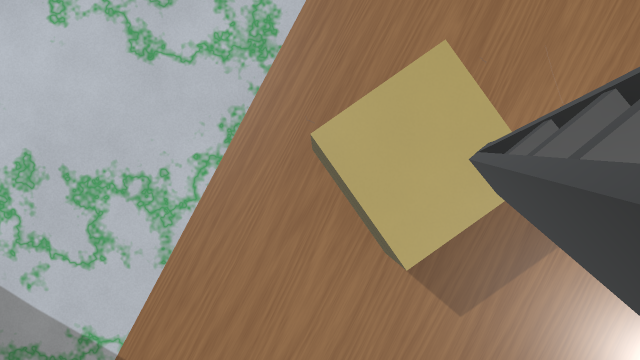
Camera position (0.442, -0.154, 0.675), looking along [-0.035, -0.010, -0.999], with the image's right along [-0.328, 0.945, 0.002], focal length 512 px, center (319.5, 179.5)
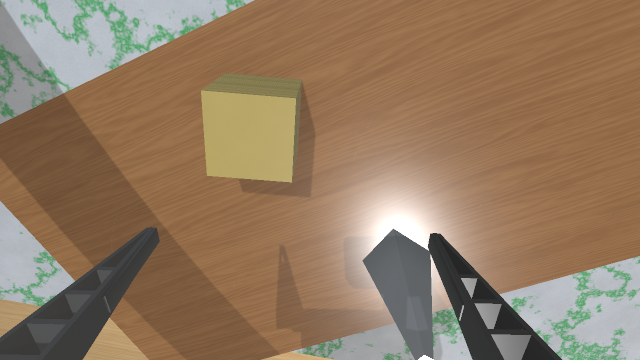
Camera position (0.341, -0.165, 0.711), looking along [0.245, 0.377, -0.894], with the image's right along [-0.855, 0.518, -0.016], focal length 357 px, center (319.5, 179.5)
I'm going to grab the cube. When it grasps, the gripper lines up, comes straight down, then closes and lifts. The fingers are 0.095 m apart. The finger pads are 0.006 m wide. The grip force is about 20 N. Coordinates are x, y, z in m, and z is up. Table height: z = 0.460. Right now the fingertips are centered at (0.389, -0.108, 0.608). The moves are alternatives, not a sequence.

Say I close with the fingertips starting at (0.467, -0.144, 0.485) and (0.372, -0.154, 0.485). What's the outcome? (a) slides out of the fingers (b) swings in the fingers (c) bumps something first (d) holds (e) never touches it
a

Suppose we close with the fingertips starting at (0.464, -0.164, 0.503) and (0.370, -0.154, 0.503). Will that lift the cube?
No.

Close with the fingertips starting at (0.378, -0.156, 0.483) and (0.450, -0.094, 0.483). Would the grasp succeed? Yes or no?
Yes

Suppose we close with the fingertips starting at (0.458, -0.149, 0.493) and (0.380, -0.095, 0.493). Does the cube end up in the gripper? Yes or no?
Yes

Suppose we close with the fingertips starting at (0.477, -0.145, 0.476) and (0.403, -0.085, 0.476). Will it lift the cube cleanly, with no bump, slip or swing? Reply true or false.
true

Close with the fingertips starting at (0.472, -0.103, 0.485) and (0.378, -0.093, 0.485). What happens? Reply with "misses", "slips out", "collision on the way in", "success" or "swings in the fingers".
slips out

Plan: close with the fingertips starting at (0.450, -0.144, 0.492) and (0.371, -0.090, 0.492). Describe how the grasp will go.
It's held firmly, and lifts cleanly.

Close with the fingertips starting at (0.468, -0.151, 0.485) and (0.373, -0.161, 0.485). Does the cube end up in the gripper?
No.

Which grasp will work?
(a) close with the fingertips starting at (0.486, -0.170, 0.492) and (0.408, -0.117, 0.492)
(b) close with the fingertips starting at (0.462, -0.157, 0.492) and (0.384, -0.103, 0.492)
(b)

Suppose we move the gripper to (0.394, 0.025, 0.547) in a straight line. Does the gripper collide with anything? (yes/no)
no

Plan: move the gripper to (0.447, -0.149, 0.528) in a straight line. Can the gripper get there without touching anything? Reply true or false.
true
